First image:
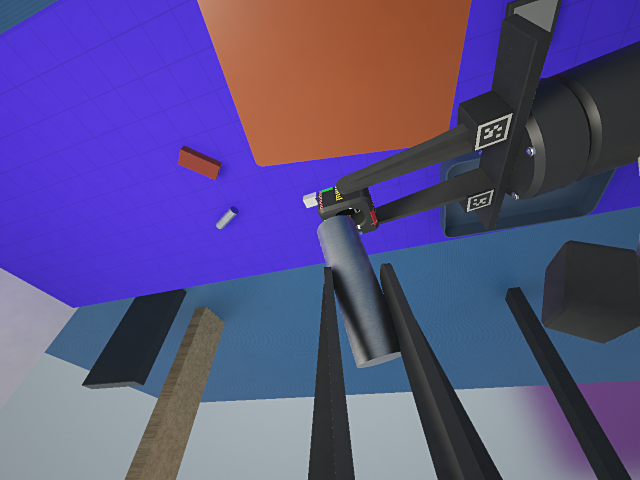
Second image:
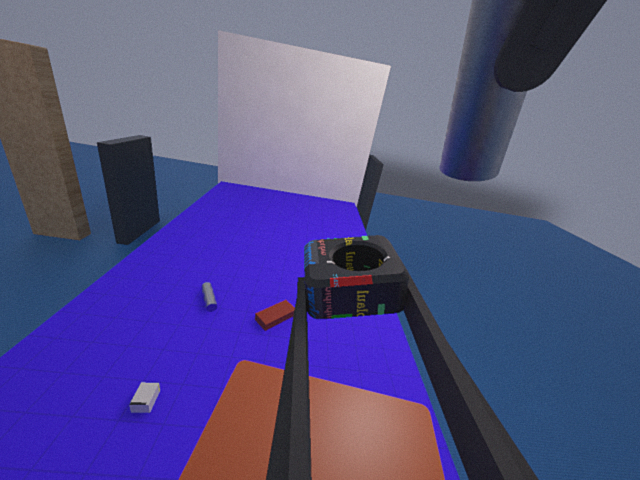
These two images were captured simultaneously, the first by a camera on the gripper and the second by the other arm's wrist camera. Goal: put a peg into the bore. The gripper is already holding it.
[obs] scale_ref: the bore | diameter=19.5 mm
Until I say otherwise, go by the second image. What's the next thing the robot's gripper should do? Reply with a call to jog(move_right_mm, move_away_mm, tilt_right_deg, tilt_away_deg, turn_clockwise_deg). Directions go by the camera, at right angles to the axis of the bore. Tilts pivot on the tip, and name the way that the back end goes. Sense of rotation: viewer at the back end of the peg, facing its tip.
jog(-33.4, -13.4, -1, 11, 0)
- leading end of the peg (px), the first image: (335, 228)
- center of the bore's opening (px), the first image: (349, 220)
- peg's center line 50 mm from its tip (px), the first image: (374, 337)
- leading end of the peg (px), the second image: (468, 169)
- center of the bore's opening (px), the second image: (357, 254)
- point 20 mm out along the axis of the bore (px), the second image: (358, 204)
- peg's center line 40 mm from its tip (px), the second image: (510, 9)
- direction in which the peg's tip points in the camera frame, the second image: [0.10, 0.77, 0.63]
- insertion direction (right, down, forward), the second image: [0.05, 0.88, 0.47]
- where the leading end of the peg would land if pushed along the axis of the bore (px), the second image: (451, 247)
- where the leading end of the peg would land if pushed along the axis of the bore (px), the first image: (330, 181)
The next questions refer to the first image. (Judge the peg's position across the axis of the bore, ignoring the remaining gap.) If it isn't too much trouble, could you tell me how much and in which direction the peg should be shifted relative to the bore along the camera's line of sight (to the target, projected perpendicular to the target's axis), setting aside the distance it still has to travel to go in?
35.1 mm away from the camera
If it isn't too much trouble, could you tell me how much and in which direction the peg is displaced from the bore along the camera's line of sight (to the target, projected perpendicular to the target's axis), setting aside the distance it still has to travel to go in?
35.1 mm toward the camera
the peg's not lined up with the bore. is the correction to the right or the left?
to the right
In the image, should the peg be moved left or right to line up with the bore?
Right
